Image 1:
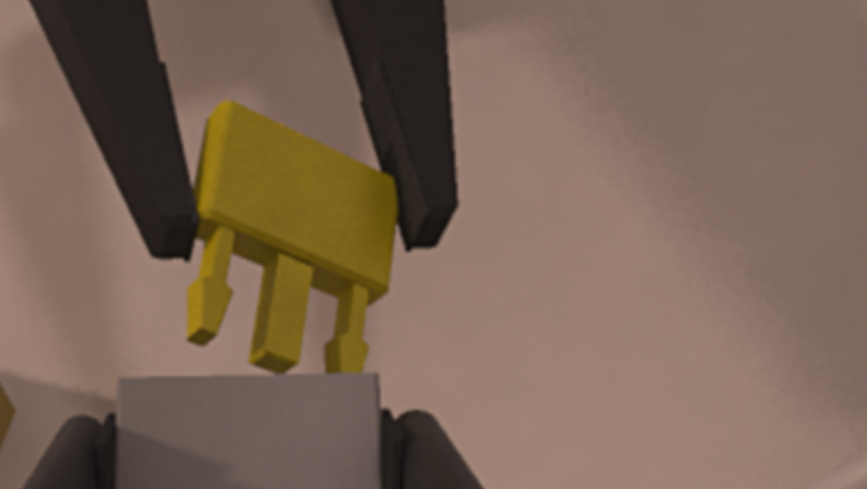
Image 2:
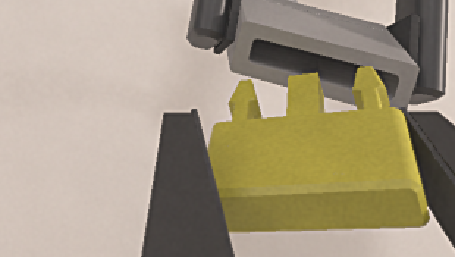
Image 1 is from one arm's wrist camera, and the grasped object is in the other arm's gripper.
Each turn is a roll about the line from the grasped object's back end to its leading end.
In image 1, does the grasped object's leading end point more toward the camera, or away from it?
toward
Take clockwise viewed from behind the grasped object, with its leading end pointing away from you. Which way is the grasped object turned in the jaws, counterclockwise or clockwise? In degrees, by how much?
16° counterclockwise
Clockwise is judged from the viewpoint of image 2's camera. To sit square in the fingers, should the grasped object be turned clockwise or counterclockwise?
clockwise
